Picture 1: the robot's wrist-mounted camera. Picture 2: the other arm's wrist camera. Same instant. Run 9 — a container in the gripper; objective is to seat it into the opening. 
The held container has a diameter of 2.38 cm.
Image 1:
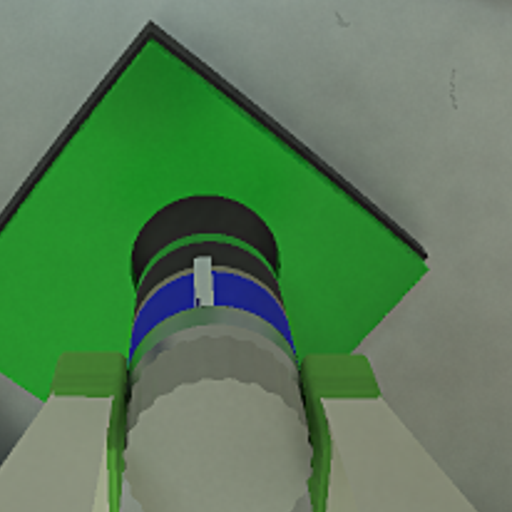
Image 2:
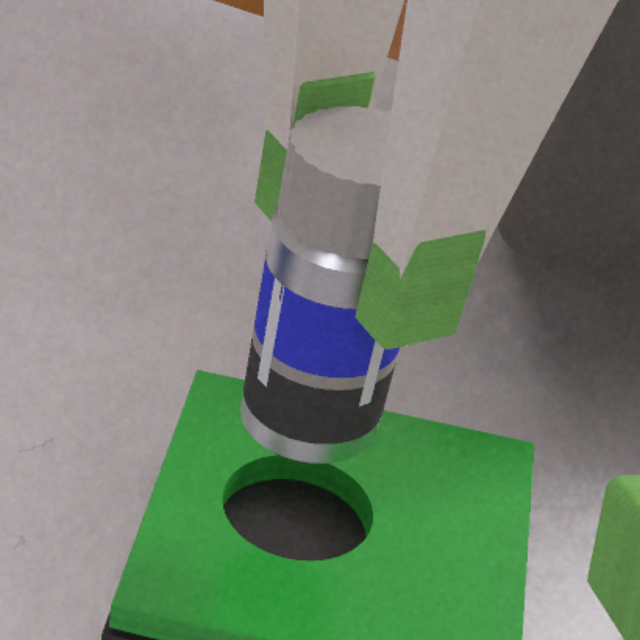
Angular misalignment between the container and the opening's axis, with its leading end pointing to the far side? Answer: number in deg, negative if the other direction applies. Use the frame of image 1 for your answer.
0

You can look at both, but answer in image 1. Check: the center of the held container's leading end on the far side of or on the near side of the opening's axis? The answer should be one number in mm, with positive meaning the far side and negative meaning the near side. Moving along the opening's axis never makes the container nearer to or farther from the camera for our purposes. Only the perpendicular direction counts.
-1.8

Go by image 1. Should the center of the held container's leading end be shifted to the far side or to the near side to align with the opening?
Far side

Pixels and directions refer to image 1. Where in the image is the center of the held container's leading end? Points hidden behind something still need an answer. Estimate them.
(208, 297)

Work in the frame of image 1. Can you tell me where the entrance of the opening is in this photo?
(205, 266)

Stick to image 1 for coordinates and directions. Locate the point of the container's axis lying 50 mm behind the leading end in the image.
(217, 449)

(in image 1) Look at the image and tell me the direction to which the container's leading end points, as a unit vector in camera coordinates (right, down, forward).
[-0.01, -0.47, 0.89]

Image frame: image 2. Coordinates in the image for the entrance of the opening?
(297, 505)

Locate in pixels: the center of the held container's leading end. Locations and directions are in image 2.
(307, 425)

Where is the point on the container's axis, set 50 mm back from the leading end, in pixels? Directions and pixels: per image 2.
(363, 165)

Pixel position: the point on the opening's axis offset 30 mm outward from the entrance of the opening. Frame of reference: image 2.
(326, 377)

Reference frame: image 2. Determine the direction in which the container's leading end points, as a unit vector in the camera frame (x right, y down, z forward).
[-0.07, 0.70, 0.71]

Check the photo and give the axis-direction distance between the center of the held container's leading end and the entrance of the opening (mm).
19.9 mm

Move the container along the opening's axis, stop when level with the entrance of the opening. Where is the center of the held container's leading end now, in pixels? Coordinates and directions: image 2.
(289, 507)

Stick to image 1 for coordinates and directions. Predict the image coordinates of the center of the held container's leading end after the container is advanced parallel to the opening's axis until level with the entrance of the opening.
(206, 257)
